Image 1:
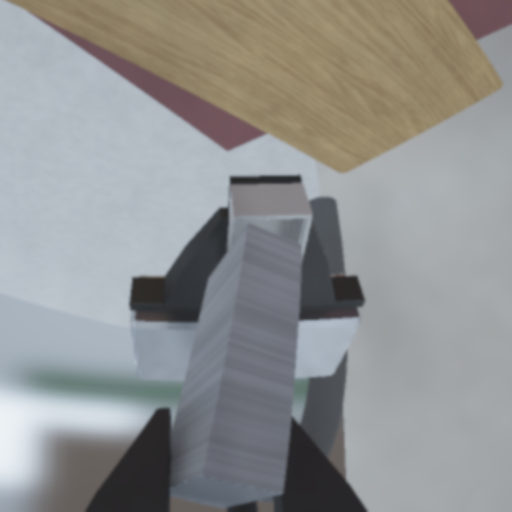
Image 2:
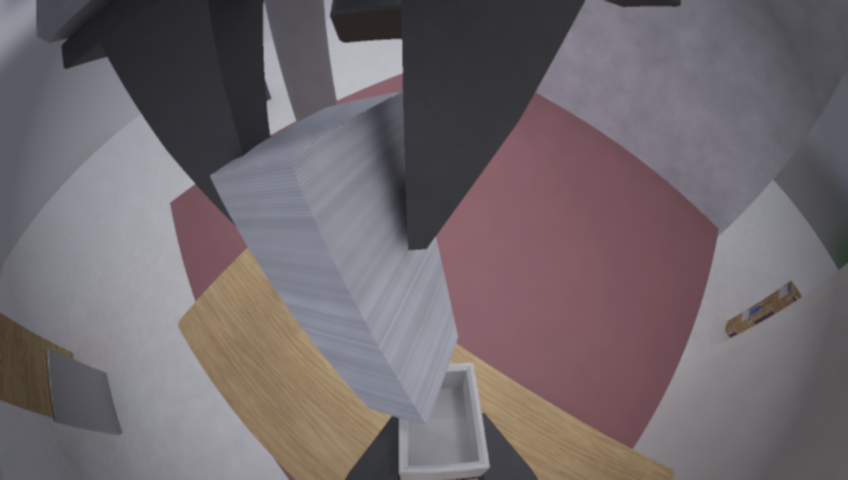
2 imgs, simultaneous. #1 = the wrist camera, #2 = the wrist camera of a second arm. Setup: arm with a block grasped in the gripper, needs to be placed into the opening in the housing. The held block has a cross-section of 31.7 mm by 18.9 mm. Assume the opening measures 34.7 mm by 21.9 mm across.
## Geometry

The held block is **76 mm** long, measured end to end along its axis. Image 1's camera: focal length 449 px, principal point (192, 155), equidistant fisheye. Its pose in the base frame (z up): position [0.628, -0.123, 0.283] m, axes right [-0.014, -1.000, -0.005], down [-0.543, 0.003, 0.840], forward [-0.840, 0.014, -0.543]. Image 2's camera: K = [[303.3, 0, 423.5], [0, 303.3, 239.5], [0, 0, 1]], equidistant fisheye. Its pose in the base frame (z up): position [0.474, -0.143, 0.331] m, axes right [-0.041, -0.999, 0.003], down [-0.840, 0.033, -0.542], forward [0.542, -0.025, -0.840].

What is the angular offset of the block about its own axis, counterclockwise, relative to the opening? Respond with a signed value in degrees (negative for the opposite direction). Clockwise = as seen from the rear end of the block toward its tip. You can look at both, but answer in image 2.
-22

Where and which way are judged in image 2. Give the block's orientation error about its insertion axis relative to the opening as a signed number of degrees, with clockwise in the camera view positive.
22°

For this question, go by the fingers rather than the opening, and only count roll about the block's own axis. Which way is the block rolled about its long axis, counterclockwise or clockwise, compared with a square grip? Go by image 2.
Clockwise

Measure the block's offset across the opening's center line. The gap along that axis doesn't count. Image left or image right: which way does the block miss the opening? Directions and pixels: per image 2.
Image left

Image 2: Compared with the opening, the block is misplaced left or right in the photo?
Left

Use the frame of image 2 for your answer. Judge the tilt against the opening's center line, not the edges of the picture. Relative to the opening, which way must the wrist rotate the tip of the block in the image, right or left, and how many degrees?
Left, 12 degrees

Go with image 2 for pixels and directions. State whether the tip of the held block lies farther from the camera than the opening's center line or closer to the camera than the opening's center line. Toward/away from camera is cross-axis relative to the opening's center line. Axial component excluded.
Farther

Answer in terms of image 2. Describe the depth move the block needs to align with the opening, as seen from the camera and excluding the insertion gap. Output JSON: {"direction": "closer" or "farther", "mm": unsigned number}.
{"direction": "closer", "mm": 9.5}
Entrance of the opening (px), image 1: (268, 255)
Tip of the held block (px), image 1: (252, 262)
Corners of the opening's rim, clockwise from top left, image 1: (241, 222), (304, 220), (290, 283), (235, 285)
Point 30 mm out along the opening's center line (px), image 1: (278, 324)
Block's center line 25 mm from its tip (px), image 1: (243, 325)
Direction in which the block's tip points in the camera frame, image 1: [0.20, -0.57, 0.80]
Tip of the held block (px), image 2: (415, 372)
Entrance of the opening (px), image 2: (440, 414)
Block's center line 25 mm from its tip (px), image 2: (393, 325)
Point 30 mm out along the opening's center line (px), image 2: (445, 371)
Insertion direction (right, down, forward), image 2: [0.00, 0.81, 0.59]
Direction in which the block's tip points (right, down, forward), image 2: [0.20, 0.79, 0.58]
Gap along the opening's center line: 11.7 mm
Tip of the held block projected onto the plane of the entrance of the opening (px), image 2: (416, 388)
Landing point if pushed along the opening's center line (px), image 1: (249, 237)

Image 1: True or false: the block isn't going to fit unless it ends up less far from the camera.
False

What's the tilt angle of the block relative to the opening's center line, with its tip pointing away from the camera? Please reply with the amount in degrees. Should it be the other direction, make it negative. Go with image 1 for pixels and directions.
3
